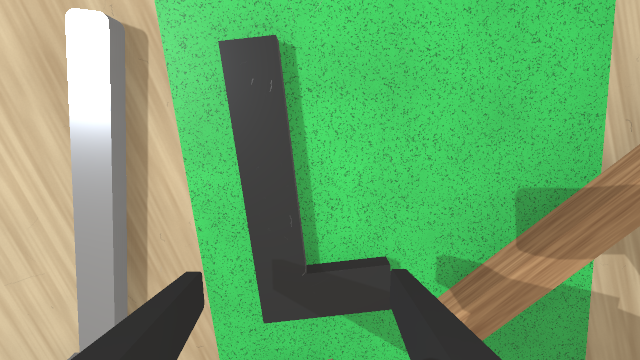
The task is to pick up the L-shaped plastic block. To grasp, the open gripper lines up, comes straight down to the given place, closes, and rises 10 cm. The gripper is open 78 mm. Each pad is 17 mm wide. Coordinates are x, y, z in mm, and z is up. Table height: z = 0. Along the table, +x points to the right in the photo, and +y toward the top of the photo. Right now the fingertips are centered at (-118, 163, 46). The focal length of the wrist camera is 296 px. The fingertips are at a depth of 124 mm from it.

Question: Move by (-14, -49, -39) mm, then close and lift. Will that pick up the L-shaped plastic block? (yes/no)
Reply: no

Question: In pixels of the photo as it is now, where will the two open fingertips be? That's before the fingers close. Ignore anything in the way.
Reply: (210, 329) and (345, 327)

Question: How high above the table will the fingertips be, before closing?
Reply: 6 mm

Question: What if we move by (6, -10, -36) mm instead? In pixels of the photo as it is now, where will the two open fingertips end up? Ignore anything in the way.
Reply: (240, 269) and (383, 267)

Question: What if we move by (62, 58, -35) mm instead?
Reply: (345, 142) and (500, 142)

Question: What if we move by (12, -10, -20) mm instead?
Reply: (244, 284) and (402, 282)

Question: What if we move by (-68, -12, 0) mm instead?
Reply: (42, 317) and (230, 314)

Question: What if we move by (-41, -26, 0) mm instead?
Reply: (111, 345) and (293, 342)

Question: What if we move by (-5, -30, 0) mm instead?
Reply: (196, 351) and (375, 348)
